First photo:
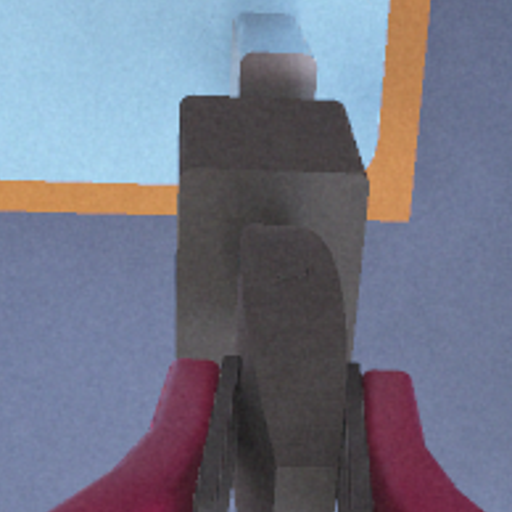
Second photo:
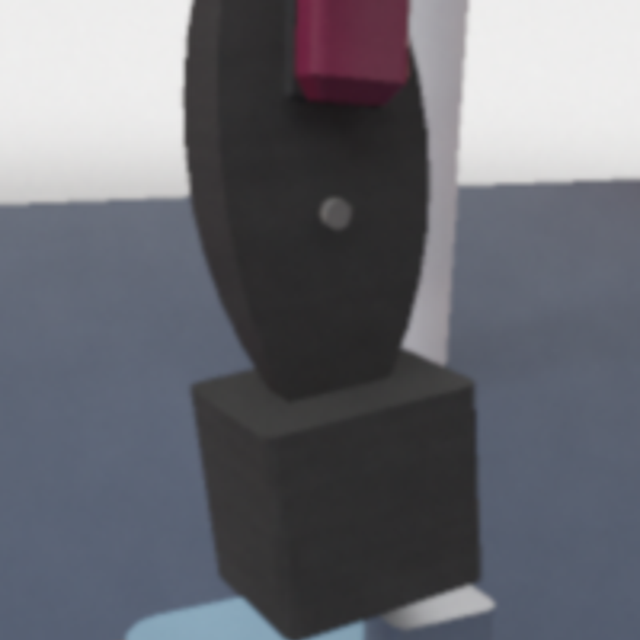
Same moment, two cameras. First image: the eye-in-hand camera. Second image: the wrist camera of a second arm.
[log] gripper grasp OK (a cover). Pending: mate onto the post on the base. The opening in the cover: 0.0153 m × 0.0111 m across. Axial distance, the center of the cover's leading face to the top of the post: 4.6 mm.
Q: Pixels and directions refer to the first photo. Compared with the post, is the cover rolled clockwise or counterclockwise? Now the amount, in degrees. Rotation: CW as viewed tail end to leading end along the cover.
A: 0.1° clockwise

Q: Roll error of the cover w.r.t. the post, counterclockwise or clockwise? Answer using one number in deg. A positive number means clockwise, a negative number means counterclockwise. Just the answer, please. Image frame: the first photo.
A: 0.1

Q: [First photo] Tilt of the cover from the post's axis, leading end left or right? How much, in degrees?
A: 1.3° right

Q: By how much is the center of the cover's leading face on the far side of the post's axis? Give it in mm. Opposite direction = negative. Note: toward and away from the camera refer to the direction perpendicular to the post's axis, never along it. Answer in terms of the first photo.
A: 9.4

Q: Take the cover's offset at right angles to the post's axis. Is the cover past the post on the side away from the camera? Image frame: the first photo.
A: Yes

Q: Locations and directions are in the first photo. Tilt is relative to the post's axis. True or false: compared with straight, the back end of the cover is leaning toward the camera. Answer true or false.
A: false

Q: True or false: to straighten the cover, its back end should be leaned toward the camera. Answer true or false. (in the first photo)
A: true
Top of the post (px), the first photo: [276, 106]
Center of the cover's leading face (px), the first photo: [258, 188]
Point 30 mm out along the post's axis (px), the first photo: [294, 171]
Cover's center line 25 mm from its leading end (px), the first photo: [269, 273]
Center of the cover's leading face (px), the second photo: [348, 577]
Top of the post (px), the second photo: [428, 602]
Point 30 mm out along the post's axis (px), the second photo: [436, 370]
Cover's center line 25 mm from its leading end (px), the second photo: [329, 383]
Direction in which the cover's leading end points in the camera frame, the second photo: [0.07, 0.86, 0.50]
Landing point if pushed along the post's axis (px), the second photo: [347, 611]
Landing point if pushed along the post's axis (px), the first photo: [256, 178]
